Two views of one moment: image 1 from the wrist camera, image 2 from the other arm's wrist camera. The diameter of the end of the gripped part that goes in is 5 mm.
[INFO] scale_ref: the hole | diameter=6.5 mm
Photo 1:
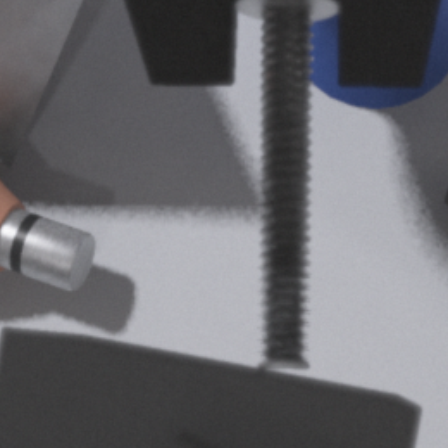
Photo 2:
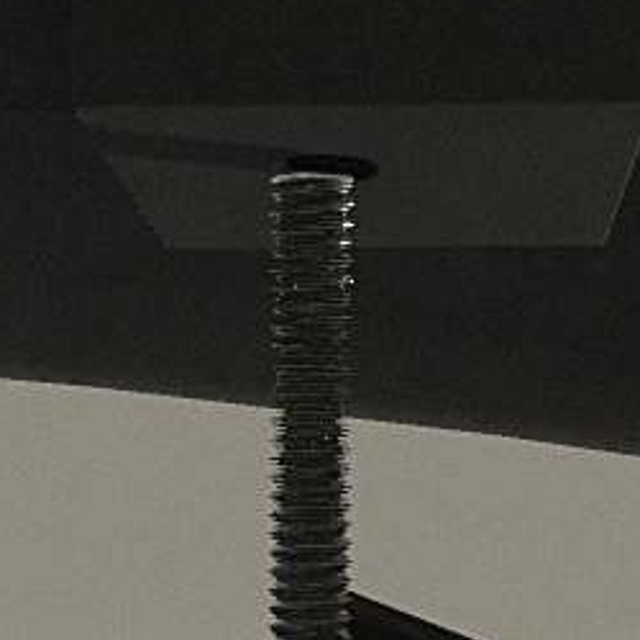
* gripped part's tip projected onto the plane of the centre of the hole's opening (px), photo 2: (311, 165)
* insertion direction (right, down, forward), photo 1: [-0.19, 0.98, -0.01]
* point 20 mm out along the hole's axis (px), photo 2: (326, 510)
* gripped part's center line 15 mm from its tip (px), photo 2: (310, 432)
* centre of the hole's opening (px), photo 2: (325, 169)
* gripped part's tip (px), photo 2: (311, 174)
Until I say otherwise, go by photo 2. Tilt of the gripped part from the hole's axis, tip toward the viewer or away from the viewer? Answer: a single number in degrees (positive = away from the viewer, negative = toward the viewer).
-10
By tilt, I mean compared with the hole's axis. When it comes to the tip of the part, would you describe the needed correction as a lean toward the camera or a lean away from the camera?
Away
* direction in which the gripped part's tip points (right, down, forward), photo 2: [0.01, -1.00, -0.04]
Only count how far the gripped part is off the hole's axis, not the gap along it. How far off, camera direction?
1.0 mm too close to the camera.
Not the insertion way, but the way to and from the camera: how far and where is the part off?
1.0 mm too close to the camera
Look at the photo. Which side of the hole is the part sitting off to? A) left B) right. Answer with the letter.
A
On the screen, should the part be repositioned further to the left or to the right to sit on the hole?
It should be repositioned further to the right.
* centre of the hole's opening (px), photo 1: (271, 372)
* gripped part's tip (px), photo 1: (283, 368)
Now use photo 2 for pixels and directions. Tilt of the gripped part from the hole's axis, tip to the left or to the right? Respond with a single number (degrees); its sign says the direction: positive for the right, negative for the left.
0
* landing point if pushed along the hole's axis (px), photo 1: (282, 374)
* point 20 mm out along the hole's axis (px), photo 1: (312, 155)
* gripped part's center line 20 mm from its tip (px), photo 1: (285, 149)
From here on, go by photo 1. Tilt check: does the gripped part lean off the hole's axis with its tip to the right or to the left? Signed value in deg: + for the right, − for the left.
10
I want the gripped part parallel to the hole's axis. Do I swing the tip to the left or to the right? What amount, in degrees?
10° left
